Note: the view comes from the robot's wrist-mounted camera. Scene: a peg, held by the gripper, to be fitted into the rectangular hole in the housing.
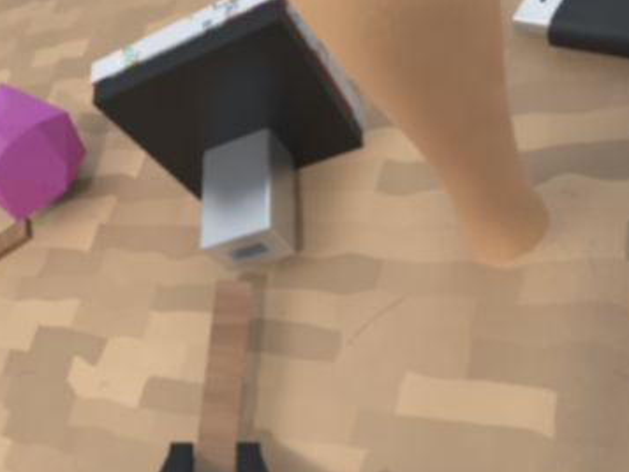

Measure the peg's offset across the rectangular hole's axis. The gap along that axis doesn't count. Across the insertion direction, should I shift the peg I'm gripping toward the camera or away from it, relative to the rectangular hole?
I should shift it toward the camera.

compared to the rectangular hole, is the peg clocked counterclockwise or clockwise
clockwise

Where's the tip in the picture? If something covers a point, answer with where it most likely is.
(234, 283)

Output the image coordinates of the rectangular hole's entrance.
(247, 251)

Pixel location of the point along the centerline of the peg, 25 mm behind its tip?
(225, 362)

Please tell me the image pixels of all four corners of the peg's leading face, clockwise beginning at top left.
(216, 279), (252, 282), (251, 287), (216, 284)

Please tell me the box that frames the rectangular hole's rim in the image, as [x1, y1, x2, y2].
[225, 242, 269, 260]

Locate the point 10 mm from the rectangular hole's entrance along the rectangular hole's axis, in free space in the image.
(247, 281)

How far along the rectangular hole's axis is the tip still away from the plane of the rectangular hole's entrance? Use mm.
9 mm

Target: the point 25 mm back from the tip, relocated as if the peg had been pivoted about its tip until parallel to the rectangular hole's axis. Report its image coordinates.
(232, 361)

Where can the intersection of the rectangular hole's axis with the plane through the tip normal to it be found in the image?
(247, 276)

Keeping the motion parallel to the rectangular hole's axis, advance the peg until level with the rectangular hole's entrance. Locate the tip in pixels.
(234, 258)
